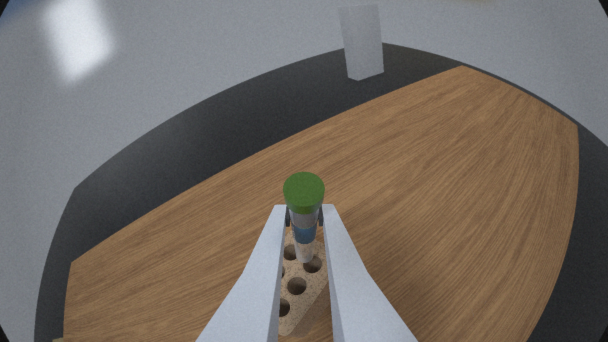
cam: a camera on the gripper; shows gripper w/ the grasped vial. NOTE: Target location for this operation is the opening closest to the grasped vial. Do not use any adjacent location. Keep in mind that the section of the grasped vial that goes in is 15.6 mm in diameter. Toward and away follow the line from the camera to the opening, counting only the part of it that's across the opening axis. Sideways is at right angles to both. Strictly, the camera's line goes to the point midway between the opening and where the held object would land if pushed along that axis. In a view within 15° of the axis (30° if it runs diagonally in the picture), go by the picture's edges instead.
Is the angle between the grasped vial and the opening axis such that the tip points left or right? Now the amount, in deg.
7° left
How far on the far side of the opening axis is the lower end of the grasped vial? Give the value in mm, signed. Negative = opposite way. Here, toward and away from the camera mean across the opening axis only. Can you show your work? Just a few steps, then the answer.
Tip at (304, 254), opening at (312, 263)
Gap along the axis ≈ 10.4 mm
Pushed straight in, it lands at (306, 259)
Its miss has a component of 6.5 px to the far side
Scale that way ≈ 0.97 px/mm
Offset = 6.5 / 0.97 = 6.7 mm
Final answer: 6.7
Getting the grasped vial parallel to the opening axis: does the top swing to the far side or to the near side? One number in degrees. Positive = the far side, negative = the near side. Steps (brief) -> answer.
Tip at (304, 254)
50 mm back along its center line: (304, 235)
If it were straight, that would be at (290, 226)
The difference has a component of 12.8 px to the near side
At about 1.21 px/mm, that's 12.8 / 1.21 = 10.6 mm
Its top leans asin(10.6 / 50) = 12° that way, so its tip points to the far side
Final answer: 12
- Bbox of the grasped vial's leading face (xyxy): [296, 247, 312, 262]
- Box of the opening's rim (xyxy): [302, 255, 321, 272]
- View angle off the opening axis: 23°
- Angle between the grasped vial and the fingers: 62°
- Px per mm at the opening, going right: 1.1
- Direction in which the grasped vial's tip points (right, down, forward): [0.01, 0.62, 0.78]
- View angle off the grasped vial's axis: 16°
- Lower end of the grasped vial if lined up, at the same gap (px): (310, 259)
